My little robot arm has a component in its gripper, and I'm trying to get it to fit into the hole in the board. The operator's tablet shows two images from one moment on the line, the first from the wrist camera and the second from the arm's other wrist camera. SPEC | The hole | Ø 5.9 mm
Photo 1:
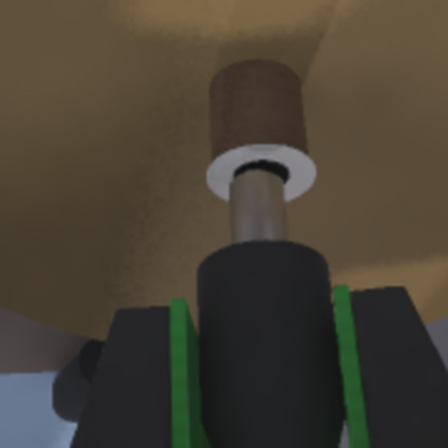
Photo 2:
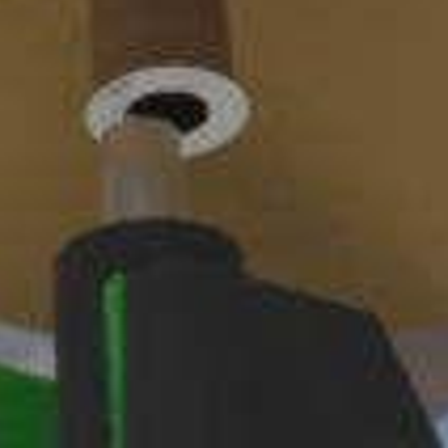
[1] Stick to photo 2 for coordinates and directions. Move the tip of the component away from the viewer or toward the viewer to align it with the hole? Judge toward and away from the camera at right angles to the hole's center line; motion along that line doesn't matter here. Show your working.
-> Photo 2: tip at (139, 131), hole at (167, 114)
Photo 1: tip at (256, 180), hole at (261, 175)
Let g be the gap along the axis, d the offset away from photo 2's camera, and s the offset to the right in photo 2
s ≈ -2.0 mm
In photo 2 it looks 1.1 mm out along the axis: 0.81 g + 0.58 d + 0.01 s = 1.1
In photo 1 it looks -0.6 mm across the axis (right is positive): -0.73 d + 0.68 s = -0.6
Solving: g = 2.1 mm, d = -1.0 mm
Answer: away

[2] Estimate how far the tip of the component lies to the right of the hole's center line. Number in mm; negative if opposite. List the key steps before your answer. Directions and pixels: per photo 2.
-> Tip at (139, 131), hole at (167, 114)
Gap along the axis ≈ 2.1 mm
Pushed straight in, it lands at (138, 107)
Its miss has a component of 28.5 px to the left
Scale that way ≈ 14.49 px/mm
Offset = 28.5 / 14.49 = 2.0 mm
Answer: -2.0

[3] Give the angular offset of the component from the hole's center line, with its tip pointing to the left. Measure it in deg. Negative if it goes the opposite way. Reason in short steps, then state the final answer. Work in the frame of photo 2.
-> Tip at (139, 131)
10 mm back along its center line: (147, 253)
If it were straight, that would be at (148, 254)
The difference has a component of 0.7 px to the left
At about 15.72 px/mm, that's 0.7 / 15.72 = 0.0 mm
Its back end leans asin(0.0 / 10) = 0° that way
Answer: 0

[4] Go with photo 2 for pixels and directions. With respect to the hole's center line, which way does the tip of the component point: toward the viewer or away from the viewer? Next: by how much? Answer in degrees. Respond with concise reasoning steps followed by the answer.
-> If it were straight, the component would be seen about 55° from end-on
It's seen about 55° from end-on
Its back end leans 55 - 55 = 0°
Answer: 0°

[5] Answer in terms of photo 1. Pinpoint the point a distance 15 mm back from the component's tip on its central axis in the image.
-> (265, 309)

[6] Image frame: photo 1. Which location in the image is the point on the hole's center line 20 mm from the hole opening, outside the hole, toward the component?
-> (274, 347)

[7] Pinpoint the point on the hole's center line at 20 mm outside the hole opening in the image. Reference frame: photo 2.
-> (189, 365)

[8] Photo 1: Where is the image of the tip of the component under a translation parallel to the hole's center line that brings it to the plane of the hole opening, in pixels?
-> (254, 164)
